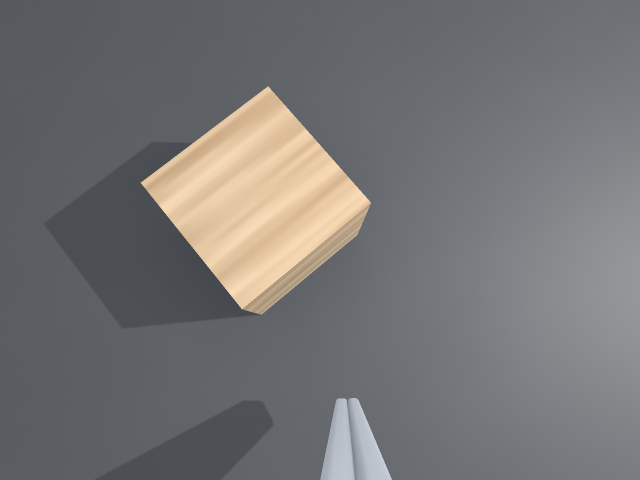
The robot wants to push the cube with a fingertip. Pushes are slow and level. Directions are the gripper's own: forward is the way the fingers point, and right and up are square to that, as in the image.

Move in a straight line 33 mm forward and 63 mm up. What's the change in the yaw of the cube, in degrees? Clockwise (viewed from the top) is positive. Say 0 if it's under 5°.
-20

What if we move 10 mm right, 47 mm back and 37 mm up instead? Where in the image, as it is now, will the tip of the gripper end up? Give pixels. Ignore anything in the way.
(409, 403)
